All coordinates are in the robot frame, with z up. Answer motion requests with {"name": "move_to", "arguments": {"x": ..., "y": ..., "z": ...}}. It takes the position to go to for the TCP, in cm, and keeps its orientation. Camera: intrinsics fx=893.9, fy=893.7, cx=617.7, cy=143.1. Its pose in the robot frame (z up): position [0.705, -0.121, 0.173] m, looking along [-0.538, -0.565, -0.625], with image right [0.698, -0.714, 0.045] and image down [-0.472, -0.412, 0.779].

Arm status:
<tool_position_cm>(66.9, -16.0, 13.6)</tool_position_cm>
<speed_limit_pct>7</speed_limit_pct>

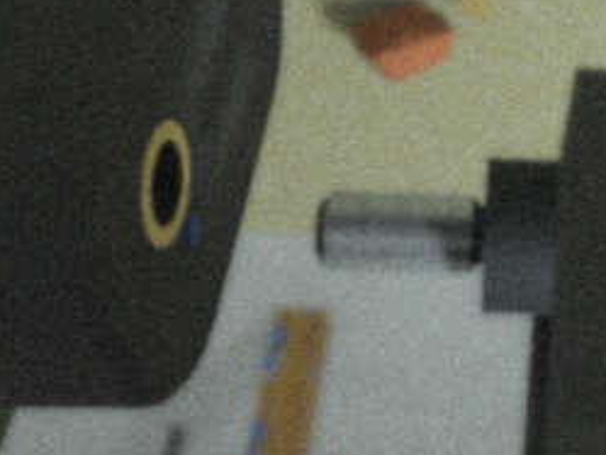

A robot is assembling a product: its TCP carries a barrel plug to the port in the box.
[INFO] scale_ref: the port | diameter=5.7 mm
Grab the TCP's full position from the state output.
(66.9, -16.0, 13.6)

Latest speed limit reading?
7%

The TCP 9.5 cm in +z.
{"name": "move_to", "arguments": {"x": 66.9, "y": -16.0, "z": 23.1}}
